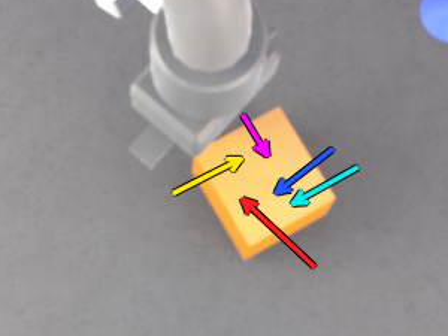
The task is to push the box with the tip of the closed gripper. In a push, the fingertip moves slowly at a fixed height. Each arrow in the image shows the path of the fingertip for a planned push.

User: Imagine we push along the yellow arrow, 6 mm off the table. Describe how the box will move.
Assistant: It slides, and turns clockwise by about 45° (seen from above).
